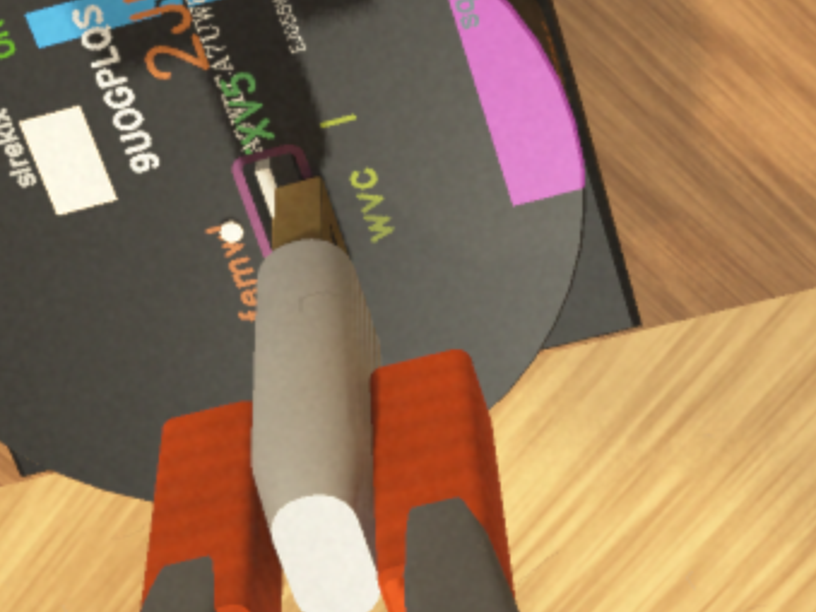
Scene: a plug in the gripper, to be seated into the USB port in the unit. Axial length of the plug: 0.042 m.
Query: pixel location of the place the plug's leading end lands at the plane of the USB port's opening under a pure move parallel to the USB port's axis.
(316, 228)

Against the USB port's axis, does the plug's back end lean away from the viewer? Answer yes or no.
No

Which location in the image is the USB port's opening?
(287, 215)

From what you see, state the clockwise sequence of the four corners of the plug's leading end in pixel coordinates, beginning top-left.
(273, 187), (321, 174), (359, 287), (312, 300)

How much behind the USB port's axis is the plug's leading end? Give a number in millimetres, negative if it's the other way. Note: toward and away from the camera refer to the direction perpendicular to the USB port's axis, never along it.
1.3

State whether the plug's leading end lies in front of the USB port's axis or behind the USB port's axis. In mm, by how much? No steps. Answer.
1.3 mm behind

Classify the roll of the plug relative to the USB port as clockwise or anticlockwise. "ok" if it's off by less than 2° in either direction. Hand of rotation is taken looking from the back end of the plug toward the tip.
ok

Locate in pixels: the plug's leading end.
(316, 237)

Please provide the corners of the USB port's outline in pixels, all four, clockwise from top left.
(239, 165), (293, 151), (334, 265), (281, 278)

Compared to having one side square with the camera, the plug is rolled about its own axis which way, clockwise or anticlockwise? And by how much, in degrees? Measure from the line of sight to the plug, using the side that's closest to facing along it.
16° anticlockwise

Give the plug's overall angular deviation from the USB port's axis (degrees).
4
